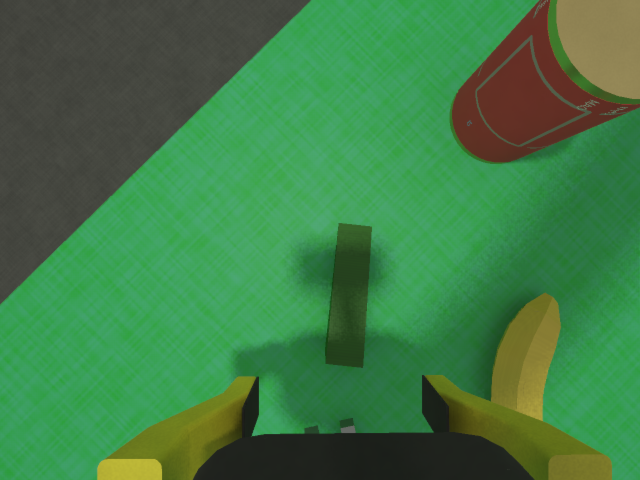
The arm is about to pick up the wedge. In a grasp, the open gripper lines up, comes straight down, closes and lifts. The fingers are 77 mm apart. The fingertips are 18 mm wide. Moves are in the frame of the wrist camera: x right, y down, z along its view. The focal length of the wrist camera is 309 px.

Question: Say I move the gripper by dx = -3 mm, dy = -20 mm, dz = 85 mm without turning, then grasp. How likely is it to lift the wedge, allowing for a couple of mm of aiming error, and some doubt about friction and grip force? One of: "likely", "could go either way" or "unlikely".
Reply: likely

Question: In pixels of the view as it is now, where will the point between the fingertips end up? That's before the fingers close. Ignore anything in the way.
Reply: (328, 311)

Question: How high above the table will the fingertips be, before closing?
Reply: 11 mm

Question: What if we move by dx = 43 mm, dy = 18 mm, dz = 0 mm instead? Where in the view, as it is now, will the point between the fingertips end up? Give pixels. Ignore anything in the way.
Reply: (431, 432)

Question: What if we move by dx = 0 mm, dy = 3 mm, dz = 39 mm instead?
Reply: (336, 366)

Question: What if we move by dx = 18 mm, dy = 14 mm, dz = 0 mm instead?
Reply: (378, 423)

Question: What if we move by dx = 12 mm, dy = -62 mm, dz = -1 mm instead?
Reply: (365, 263)

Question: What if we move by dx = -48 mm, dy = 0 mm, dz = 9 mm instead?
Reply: (243, 385)

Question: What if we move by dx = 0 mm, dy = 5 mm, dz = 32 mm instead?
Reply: (336, 375)

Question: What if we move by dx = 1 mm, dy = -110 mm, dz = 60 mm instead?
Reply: (336, 185)

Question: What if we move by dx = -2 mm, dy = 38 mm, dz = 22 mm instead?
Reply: (334, 444)
